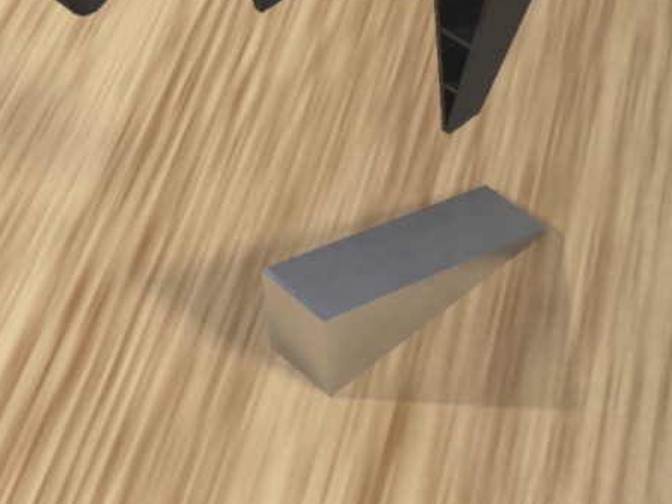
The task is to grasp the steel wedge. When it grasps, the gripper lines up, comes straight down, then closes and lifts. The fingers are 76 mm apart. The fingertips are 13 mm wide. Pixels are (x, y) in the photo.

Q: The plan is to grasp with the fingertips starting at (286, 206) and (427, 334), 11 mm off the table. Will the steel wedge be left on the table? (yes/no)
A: no
